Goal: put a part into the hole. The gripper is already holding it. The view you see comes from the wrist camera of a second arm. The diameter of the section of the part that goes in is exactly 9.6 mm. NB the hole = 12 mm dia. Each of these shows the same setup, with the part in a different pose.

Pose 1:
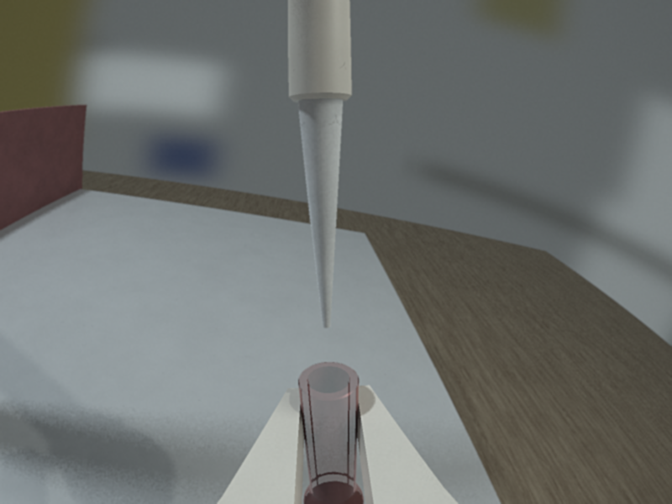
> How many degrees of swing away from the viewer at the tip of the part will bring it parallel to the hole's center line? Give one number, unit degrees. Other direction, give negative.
0
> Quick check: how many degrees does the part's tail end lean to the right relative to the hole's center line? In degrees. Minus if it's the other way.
0
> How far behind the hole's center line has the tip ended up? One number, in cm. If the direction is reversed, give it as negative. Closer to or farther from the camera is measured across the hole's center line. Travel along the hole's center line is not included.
0.0

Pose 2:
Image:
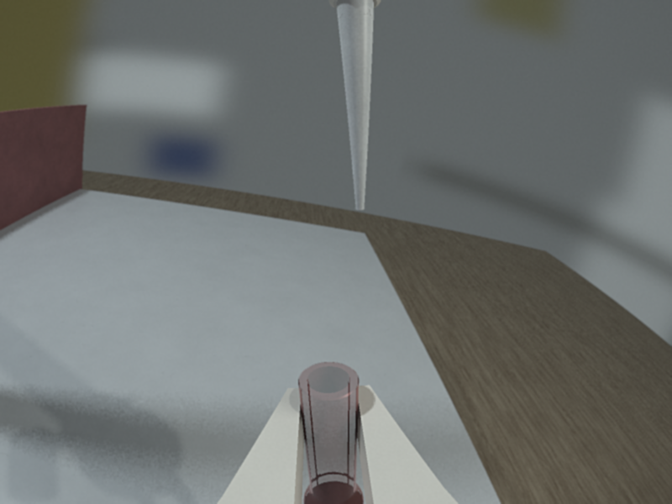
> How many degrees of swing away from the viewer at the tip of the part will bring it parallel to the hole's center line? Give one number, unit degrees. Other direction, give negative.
9
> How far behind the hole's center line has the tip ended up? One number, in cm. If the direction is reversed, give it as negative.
0.6
